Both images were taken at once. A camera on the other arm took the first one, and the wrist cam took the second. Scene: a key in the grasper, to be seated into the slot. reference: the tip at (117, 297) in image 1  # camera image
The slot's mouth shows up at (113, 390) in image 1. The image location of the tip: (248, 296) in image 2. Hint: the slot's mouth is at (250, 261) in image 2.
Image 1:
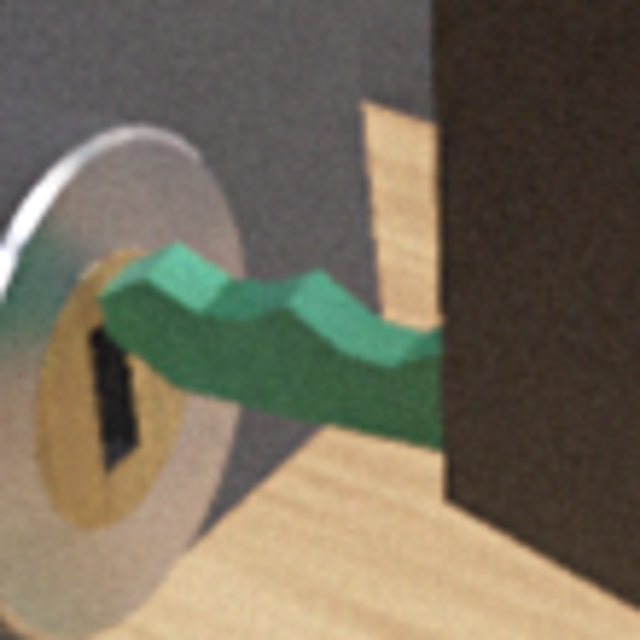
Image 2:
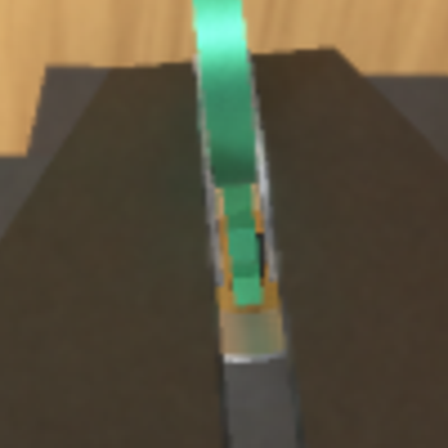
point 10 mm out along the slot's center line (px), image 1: (308, 432)
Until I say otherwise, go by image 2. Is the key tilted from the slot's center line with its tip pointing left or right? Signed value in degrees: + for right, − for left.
-2
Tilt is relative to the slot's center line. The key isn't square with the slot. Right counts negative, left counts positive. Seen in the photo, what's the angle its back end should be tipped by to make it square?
2°
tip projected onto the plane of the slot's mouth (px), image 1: (94, 292)
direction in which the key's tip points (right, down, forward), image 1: [-0.91, -0.24, 0.34]
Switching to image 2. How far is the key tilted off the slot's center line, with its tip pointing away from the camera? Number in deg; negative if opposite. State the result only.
+1
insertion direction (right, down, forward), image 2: [0.06, 0.55, 0.83]
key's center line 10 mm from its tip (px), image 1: (310, 343)
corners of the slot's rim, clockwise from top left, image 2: (238, 231), (269, 232), (261, 291), (230, 290)
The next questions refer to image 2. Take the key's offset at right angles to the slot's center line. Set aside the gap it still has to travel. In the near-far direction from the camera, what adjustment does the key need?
Move it farther from the camera.
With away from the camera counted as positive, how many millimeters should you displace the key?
5.2 mm
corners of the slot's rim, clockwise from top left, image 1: (85, 332), (123, 302), (140, 445), (103, 477)
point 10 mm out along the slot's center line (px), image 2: (239, 199)
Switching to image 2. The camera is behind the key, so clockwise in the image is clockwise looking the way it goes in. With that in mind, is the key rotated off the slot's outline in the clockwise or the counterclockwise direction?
It's rotated off in the counterclockwise direction.
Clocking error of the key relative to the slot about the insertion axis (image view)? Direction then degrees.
CCW 11 deg
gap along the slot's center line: 1.2 mm
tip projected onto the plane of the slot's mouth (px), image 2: (249, 303)
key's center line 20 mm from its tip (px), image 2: (234, 168)
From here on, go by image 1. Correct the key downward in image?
Yes
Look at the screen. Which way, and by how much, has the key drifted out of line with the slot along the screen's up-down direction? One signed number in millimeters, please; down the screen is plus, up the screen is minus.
-4.1 mm
